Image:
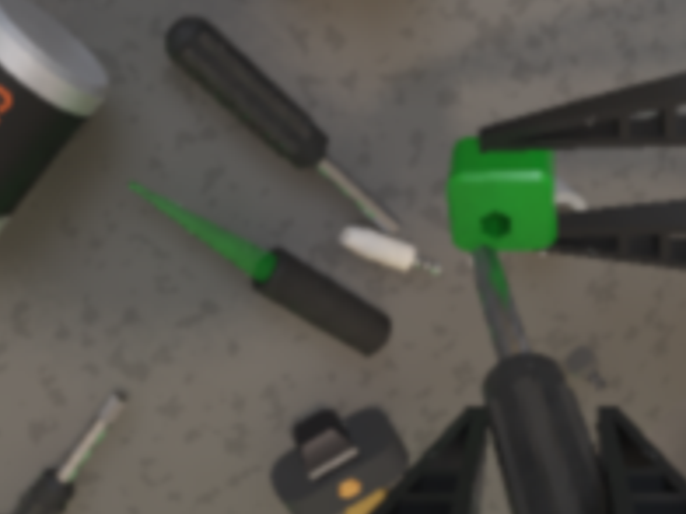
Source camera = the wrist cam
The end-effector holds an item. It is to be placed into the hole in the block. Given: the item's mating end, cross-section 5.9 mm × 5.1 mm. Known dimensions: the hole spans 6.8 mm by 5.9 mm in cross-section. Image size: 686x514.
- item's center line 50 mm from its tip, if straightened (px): (468, 444)
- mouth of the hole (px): (495, 225)
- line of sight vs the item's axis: 32 degrees
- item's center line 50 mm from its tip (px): (534, 423)
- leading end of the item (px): (483, 256)
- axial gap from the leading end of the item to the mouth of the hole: 3.8 mm
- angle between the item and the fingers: 22 degrees
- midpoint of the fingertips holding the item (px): (542, 418)
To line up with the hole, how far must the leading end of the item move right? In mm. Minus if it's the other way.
1.9
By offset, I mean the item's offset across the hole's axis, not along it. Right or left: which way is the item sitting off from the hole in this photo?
left
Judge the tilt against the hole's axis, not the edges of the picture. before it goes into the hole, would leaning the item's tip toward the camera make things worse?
no
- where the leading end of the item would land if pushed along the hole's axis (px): (484, 245)
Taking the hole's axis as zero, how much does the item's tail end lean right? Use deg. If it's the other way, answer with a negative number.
11
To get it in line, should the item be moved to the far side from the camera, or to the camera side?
To the camera side, 4.9 mm.
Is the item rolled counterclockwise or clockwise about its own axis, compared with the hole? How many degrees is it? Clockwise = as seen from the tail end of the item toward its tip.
Hard to tell from this view: somewhere between 18 degrees clockwise and 14 degrees counterclockwise. I'd look again from closer, or from another side.
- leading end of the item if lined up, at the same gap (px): (494, 236)
